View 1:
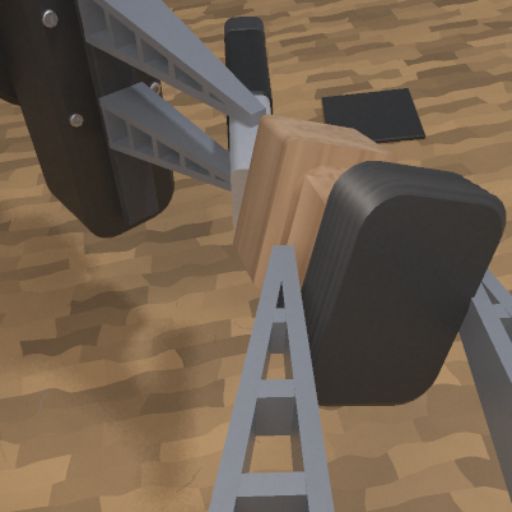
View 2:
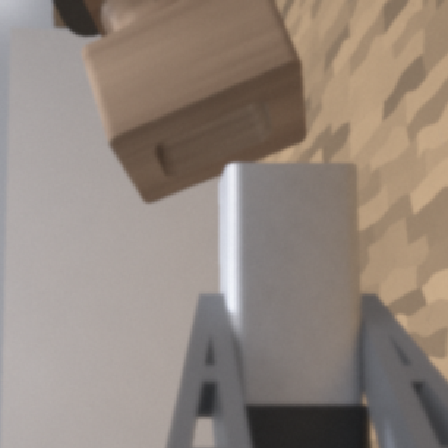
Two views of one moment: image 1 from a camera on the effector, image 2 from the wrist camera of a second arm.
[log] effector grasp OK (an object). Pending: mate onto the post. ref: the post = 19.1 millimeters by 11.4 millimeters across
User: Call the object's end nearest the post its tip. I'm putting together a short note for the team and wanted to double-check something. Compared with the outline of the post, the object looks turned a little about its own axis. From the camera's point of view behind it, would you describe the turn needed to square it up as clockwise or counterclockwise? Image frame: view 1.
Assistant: Counterclockwise

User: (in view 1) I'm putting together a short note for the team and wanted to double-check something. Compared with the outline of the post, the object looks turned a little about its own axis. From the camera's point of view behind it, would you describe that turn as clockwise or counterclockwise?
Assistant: Clockwise

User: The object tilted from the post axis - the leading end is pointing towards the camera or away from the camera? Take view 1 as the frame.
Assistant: away

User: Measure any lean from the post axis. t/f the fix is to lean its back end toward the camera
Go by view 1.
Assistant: false

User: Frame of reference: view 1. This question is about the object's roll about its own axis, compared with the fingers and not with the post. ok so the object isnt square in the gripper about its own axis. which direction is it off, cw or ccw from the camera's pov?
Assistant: cw

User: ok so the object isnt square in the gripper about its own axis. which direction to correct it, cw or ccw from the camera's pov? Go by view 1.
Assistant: ccw

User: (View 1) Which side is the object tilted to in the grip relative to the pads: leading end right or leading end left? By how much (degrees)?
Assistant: left, 13°

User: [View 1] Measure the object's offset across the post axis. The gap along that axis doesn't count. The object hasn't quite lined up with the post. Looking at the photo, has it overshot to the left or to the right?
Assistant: It has overshot to the right.

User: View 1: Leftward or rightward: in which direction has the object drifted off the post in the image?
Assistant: Rightward

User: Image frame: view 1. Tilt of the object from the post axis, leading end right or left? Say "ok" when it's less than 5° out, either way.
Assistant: left

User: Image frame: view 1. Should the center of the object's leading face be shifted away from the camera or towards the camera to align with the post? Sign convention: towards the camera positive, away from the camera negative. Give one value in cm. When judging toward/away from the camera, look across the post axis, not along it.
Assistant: -0.87

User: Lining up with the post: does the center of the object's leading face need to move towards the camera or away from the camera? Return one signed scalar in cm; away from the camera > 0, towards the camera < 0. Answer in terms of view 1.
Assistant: 0.87
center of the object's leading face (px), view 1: (293, 190)
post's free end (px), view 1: (254, 201)
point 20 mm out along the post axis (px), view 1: (258, 257)
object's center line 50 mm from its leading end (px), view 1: (398, 306)
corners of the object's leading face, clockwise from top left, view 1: (260, 112), (359, 129), (321, 256), (231, 248)
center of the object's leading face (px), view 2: (213, 141)
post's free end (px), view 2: (285, 175)
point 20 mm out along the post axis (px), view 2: (282, 49)
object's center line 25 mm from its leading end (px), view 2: (172, 25)
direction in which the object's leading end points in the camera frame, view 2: [0.25, 0.92, -0.31]
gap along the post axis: 0.88 cm
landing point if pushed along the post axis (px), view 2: (214, 193)
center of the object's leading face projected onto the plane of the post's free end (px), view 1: (290, 167)
